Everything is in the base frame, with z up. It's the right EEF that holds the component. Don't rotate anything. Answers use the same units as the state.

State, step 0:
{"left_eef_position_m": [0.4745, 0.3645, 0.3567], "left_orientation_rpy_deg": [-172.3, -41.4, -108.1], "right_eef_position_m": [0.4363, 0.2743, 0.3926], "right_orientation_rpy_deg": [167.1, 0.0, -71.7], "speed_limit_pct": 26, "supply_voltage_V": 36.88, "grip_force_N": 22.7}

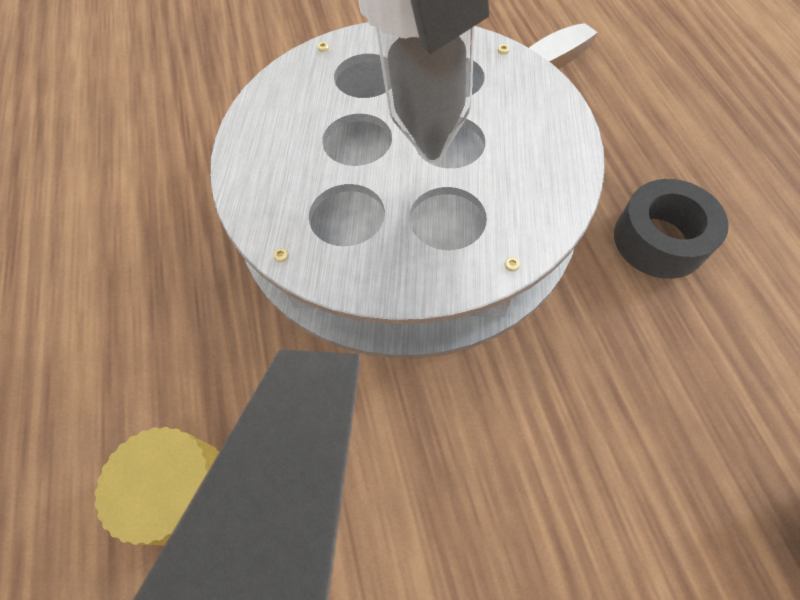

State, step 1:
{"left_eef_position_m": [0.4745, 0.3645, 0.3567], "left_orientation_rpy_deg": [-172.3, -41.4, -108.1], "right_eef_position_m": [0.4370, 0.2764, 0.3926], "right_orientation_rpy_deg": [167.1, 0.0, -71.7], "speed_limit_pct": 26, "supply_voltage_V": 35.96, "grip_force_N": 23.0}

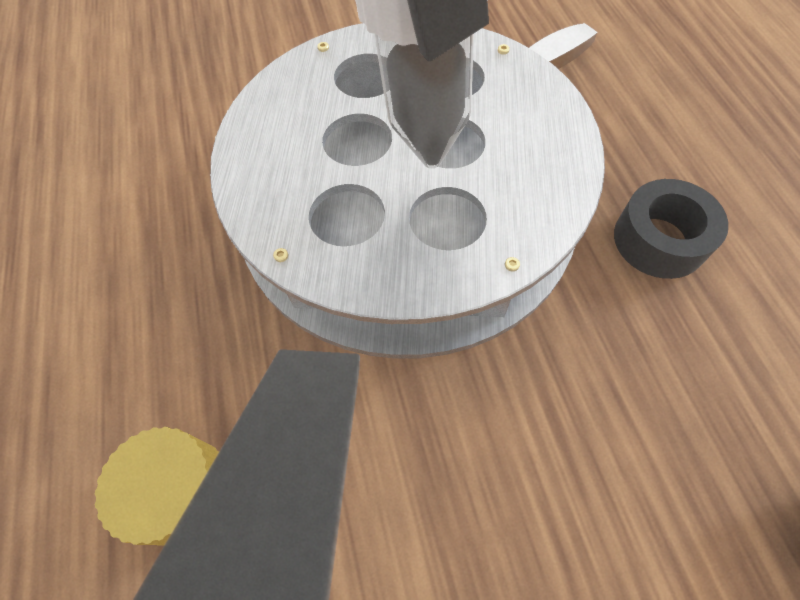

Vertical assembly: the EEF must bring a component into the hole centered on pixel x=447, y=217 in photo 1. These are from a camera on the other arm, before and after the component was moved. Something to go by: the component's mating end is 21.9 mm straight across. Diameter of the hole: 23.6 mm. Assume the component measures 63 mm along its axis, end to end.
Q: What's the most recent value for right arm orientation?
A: [167.1, 0.0, -71.7]

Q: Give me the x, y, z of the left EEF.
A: [0.4745, 0.3645, 0.3567]
